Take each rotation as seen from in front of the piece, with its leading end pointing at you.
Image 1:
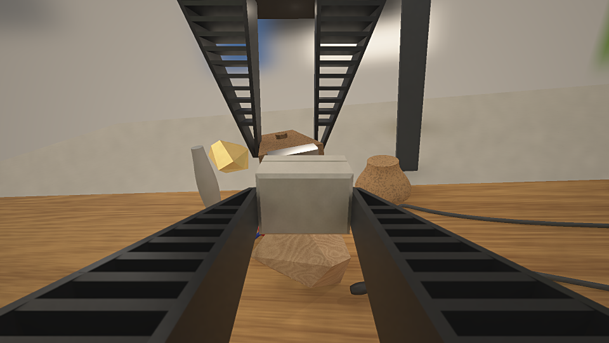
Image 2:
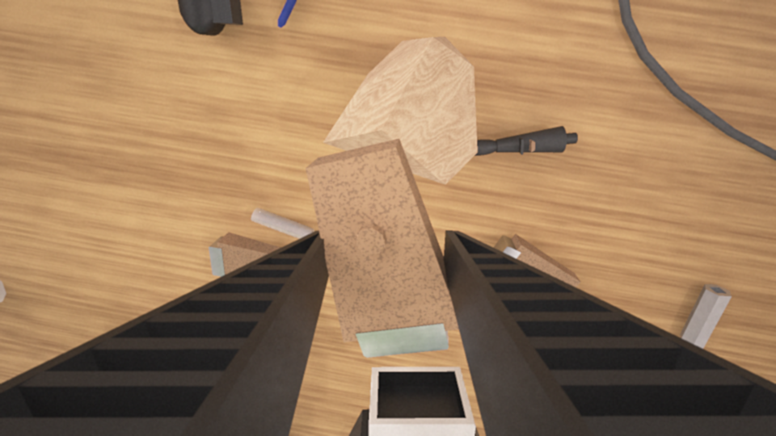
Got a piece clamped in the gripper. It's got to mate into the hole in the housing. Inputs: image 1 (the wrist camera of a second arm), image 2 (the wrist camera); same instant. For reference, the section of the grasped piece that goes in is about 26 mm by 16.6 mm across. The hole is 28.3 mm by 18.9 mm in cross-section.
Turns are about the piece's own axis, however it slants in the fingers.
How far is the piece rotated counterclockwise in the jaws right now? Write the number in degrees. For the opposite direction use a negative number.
7
